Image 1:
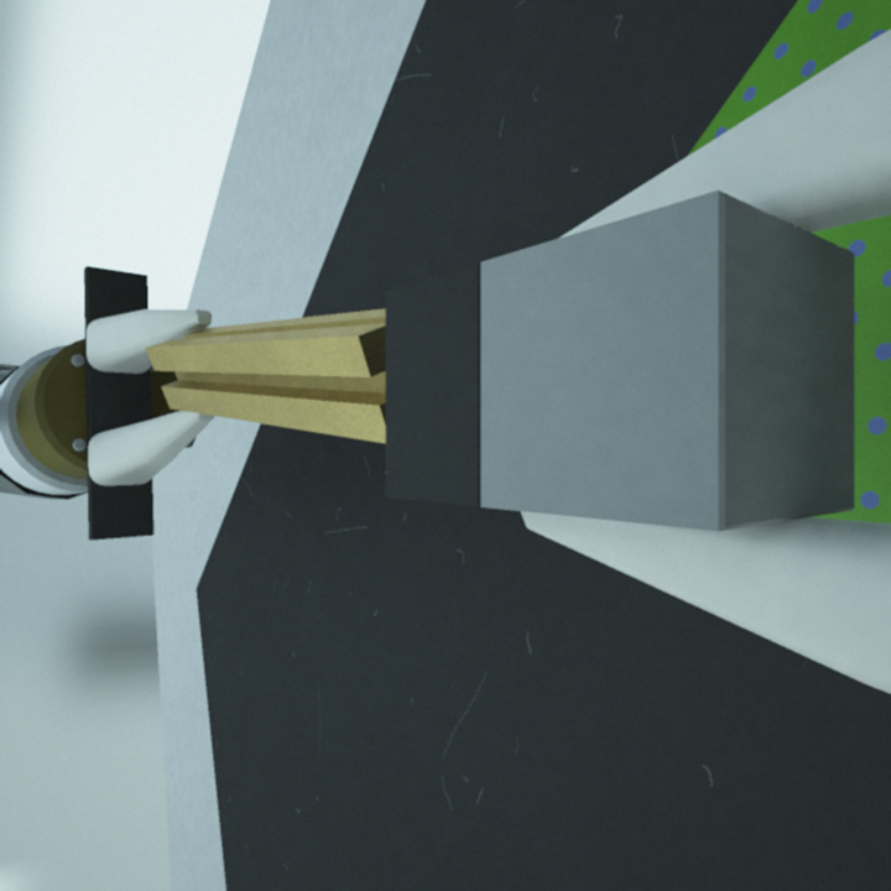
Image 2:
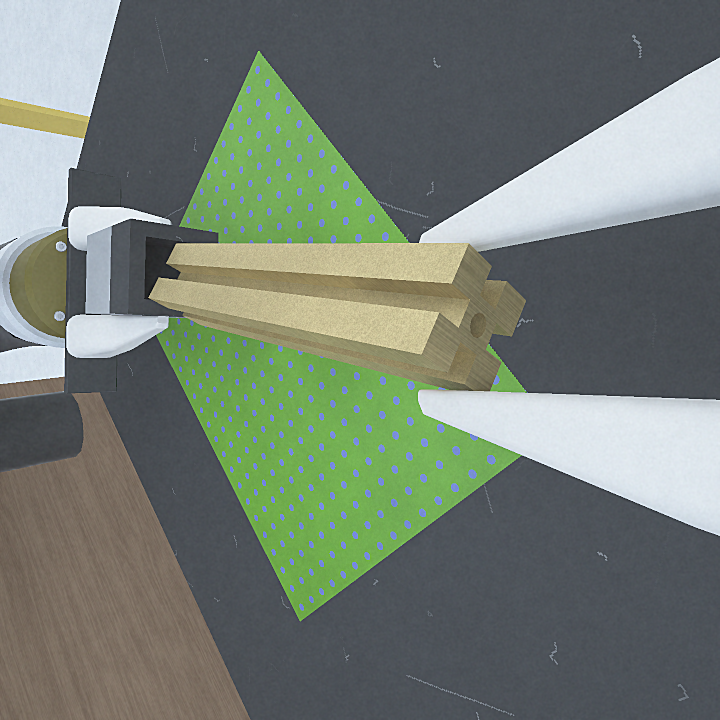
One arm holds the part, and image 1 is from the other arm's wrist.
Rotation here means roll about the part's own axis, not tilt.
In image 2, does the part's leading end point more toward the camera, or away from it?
away
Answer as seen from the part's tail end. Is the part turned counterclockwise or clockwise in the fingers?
clockwise
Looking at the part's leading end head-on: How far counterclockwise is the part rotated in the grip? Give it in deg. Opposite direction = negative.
+23
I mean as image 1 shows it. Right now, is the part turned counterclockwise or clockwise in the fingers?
counterclockwise
